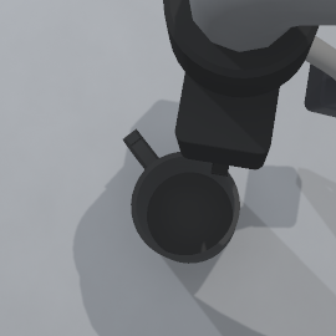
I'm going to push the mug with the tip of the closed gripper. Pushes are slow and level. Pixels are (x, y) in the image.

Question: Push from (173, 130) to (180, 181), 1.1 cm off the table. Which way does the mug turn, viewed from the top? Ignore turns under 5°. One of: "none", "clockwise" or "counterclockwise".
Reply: none
